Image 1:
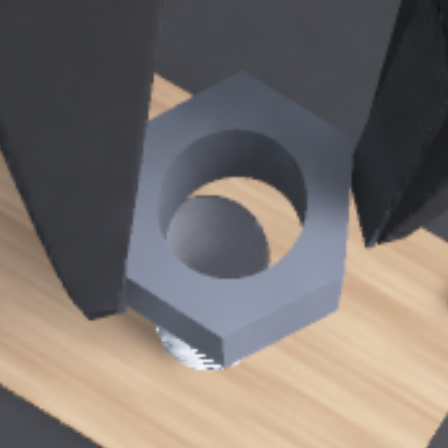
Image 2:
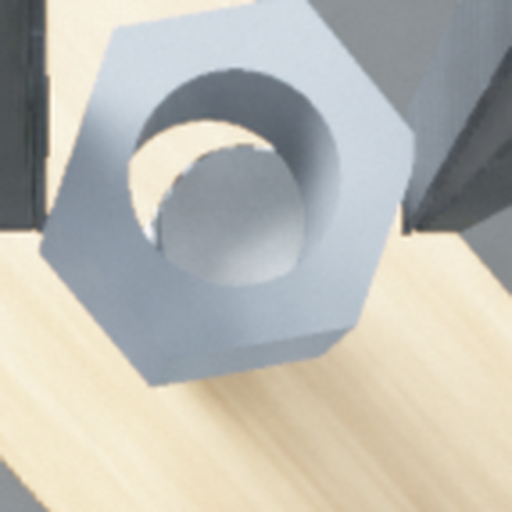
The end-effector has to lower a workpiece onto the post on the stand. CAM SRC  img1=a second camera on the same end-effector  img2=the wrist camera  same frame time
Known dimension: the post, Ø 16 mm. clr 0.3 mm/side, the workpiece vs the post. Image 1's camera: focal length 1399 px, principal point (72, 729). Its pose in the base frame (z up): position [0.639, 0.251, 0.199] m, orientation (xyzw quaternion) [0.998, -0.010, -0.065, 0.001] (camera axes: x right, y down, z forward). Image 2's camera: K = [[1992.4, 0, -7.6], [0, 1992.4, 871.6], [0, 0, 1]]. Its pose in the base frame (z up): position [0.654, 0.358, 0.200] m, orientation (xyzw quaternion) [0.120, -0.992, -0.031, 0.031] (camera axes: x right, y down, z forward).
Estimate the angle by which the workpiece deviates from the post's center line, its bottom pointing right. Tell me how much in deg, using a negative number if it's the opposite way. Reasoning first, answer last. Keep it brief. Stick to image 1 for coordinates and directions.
Bottom at (233, 246)
10 mm back along its center line: (232, 216)
If it were straight, that would be at (232, 216)
The difference has a component of 0.0 px left
At about 8.94 px/mm, that's 0.0 / 8.94 = 0.0 mm
Its upper end leans asin(0.0 / 10) = 0° that way
Answer: 0
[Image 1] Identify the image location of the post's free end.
(204, 256)
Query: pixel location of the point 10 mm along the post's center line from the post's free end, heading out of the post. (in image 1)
(201, 227)
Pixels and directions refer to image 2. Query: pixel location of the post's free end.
(245, 233)
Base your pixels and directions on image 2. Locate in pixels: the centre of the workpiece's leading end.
(207, 222)
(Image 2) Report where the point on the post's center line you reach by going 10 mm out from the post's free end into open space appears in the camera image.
(267, 202)
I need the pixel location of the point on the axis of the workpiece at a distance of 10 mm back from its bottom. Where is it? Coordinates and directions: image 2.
(228, 190)
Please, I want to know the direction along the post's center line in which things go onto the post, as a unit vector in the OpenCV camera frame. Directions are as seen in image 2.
[-0.05, -0.07, 1.00]
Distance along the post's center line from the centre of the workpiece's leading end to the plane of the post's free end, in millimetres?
1.9 mm
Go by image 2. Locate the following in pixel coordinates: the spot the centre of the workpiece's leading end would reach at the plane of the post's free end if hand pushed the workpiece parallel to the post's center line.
(204, 227)
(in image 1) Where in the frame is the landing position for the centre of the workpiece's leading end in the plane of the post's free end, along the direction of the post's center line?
(234, 251)
